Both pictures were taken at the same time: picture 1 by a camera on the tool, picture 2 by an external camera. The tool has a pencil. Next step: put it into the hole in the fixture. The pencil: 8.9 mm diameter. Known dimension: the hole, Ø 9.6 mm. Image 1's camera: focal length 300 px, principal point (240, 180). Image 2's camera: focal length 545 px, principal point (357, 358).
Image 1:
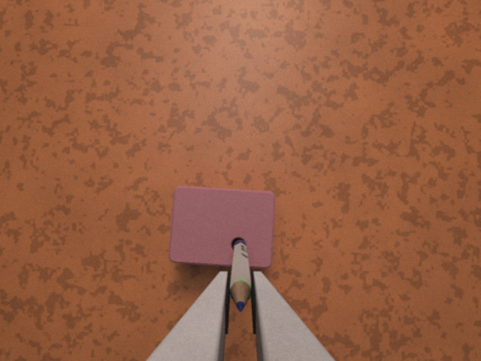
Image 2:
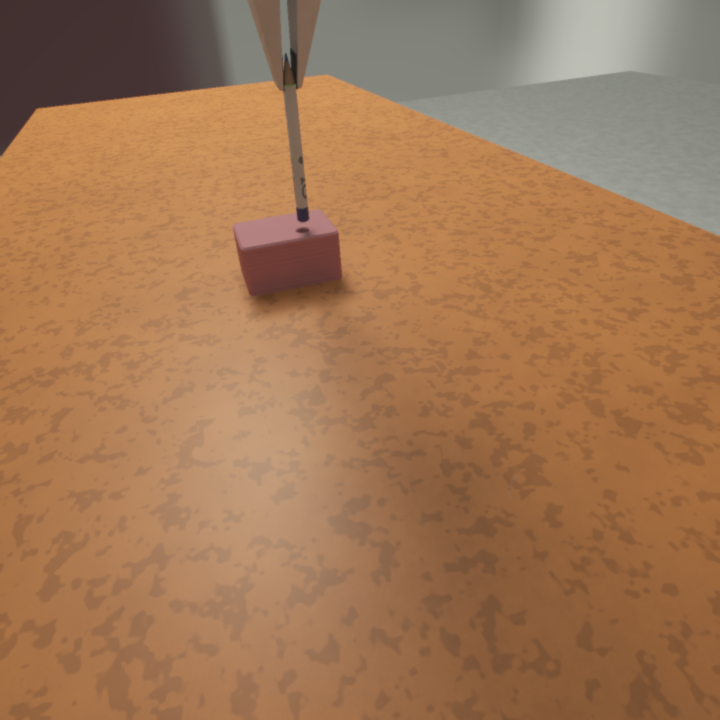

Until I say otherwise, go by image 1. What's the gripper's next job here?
Tilt the pencil's tail end 3 deg up in the image, pivoting on its leading end. Move the pencil 1 mm left. Then guide it straight in.
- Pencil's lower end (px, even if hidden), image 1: (240, 246)
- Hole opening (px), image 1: (238, 245)
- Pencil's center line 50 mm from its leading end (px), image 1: (240, 264)
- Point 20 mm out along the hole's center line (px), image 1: (238, 249)
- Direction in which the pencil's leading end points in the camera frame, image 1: [0.00, 0.04, 1.00]
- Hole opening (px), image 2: (302, 229)
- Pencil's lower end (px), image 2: (303, 220)
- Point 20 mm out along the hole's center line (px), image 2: (299, 203)
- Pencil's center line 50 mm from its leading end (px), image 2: (295, 149)
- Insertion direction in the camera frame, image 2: [0.06, 0.82, 0.57]
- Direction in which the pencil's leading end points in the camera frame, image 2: [0.04, 0.79, 0.61]
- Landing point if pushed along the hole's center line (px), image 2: (304, 229)
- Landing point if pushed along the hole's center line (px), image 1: (240, 245)
